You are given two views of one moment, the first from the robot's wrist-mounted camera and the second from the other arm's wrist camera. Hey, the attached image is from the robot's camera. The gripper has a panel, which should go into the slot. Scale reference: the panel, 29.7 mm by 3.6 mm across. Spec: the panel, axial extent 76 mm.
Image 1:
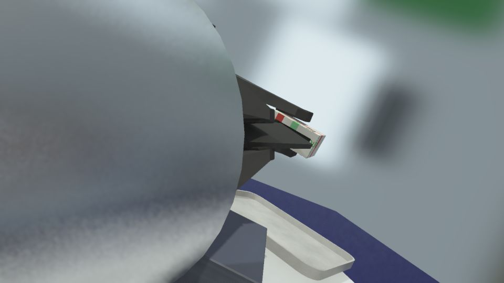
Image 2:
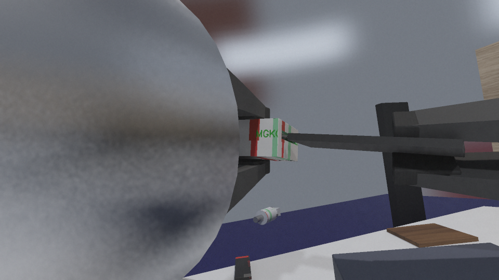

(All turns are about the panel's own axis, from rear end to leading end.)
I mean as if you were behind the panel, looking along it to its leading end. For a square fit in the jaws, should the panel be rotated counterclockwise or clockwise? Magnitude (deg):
31° counterclockwise

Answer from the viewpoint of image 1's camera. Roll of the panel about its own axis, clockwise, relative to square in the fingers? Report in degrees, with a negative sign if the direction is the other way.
31

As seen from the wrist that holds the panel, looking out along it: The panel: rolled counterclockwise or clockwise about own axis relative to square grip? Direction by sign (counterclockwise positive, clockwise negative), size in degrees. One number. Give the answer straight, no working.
-31
